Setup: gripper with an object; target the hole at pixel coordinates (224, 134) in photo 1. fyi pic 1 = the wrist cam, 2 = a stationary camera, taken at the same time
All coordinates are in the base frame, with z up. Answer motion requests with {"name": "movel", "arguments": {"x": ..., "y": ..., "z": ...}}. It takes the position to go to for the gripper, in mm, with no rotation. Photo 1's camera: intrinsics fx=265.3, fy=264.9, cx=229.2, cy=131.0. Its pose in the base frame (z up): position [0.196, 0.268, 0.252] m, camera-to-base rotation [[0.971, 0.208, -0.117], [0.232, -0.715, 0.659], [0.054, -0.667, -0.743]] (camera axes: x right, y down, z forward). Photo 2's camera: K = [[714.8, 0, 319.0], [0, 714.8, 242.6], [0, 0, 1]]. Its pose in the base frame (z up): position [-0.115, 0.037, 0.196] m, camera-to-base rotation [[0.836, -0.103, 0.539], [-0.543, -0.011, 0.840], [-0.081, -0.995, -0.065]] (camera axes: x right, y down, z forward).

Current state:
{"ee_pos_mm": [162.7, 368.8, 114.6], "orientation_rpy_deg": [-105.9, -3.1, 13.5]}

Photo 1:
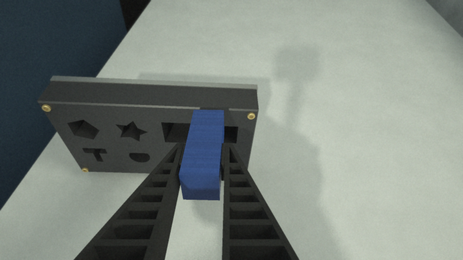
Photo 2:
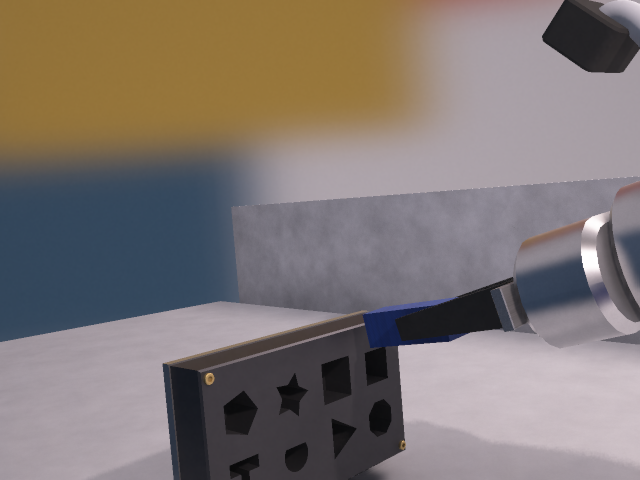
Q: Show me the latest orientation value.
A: [-105.9, -3.1, 13.5]
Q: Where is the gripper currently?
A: [162.7, 368.8, 114.6]
